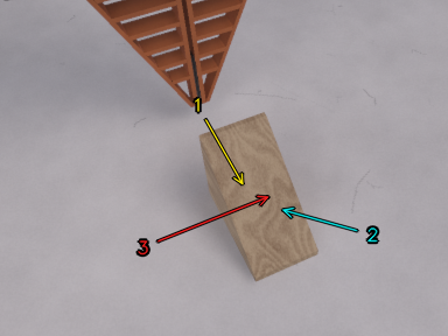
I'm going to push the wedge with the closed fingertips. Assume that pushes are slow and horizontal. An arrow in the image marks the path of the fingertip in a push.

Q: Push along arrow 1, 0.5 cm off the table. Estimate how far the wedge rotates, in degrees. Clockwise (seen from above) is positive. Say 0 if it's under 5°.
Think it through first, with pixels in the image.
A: The push goes from (205, 119) to (242, 183).
In the image, it goes mostly down.
The center of mass is at (253, 192). Projected to the push's height, it's at (253, 202).
The push's line passes through the center of mass.
Pushing down, through the center of mass, slides it with almost no turn.
Answer: 0
